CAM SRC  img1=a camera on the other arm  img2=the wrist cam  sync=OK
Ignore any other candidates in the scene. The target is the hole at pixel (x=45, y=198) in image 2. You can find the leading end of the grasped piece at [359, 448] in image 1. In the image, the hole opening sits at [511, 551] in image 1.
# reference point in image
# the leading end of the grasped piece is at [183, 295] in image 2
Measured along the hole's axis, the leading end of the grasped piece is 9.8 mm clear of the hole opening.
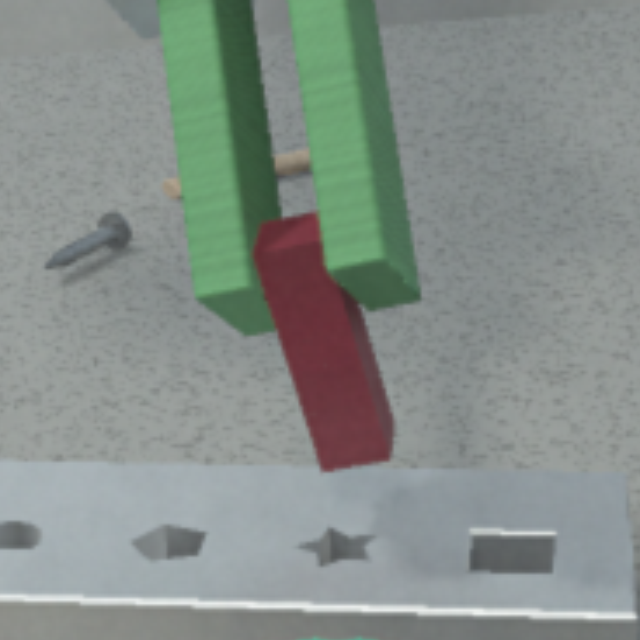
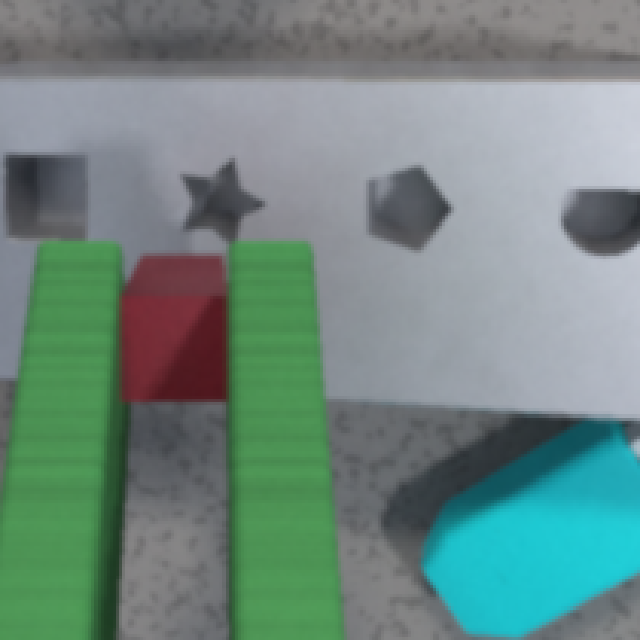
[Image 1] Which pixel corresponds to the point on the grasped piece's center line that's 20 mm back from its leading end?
[317, 314]

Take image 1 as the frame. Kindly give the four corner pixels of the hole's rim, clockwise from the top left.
[471, 531], [554, 533], [553, 573], [468, 570]

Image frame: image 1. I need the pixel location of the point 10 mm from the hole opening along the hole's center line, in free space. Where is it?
[511, 480]

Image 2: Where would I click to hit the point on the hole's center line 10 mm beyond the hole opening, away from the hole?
[14, 213]

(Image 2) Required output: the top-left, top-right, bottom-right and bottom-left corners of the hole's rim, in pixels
[3, 155], [84, 157], [86, 241], [6, 238]

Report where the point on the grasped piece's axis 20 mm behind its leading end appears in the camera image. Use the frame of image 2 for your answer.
[177, 325]

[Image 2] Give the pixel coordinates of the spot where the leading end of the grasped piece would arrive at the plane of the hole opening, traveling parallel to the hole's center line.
[202, 275]

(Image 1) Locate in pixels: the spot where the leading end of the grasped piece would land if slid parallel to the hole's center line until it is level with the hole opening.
[361, 515]

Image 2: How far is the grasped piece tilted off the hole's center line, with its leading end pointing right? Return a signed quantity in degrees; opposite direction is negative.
-12.7

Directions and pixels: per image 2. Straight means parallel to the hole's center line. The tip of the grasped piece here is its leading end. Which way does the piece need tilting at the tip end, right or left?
Right

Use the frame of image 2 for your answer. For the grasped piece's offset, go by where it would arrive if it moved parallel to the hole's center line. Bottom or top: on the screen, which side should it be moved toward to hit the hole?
top

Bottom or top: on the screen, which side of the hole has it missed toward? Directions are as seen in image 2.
bottom

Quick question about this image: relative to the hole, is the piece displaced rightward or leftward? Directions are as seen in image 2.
It's displaced rightward.

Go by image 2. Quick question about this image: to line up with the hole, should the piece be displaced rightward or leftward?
It should be displaced leftward.

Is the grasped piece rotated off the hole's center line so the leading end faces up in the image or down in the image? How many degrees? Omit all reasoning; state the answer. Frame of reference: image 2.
6.4° down

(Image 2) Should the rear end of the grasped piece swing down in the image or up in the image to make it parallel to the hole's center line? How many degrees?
6.4° down
